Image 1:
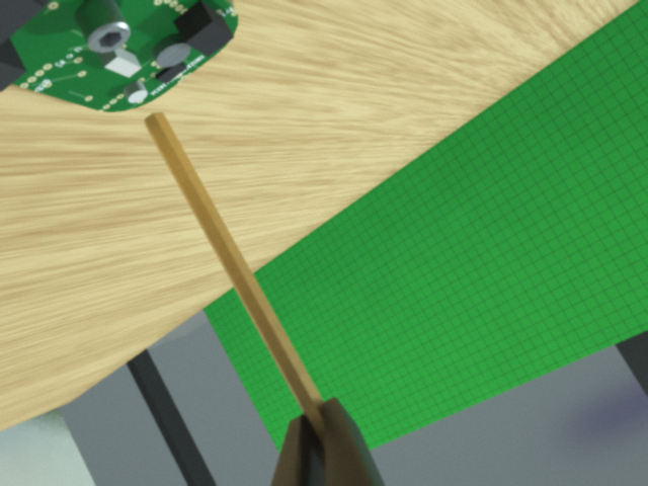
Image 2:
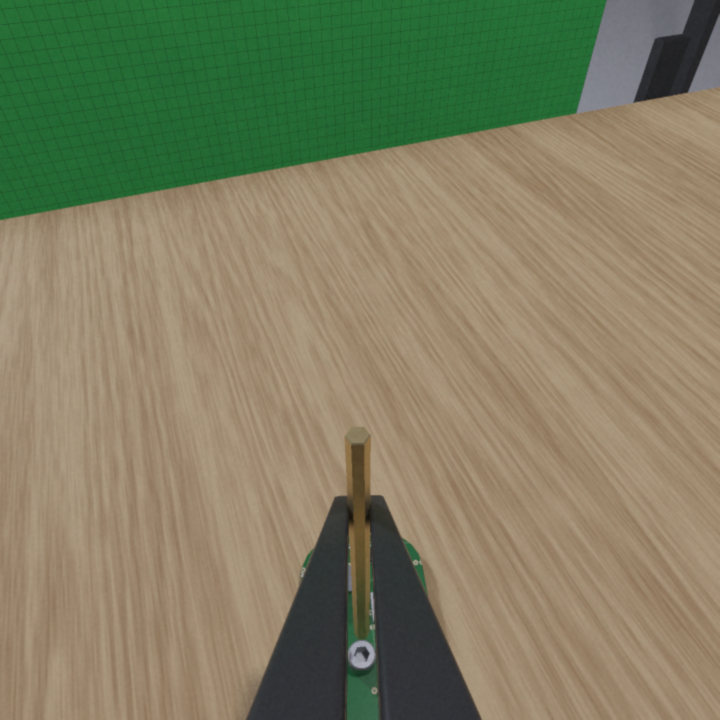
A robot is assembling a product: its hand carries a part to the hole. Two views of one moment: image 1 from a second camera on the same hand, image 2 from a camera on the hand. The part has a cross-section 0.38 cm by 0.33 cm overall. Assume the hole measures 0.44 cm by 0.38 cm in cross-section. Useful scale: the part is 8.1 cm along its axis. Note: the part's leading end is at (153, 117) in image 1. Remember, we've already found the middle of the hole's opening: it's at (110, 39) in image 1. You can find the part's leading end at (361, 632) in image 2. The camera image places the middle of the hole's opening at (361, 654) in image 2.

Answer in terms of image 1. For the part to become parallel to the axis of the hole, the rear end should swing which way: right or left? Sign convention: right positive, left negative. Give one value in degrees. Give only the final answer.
0
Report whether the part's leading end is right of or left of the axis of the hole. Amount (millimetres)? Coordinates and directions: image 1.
0 mm
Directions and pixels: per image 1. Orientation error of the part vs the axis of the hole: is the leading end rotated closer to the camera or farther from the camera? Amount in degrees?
Closer, 1 degree
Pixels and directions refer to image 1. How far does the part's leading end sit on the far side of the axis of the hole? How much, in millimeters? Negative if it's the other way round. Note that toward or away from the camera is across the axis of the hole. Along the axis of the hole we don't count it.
0
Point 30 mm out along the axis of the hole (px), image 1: (192, 190)
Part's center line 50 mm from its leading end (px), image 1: (300, 383)
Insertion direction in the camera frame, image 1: [-0.49, -0.86, 0.13]
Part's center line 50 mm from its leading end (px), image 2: (359, 535)
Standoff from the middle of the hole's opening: 16 mm
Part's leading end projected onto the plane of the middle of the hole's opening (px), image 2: (362, 652)
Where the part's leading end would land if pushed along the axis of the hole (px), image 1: (111, 40)
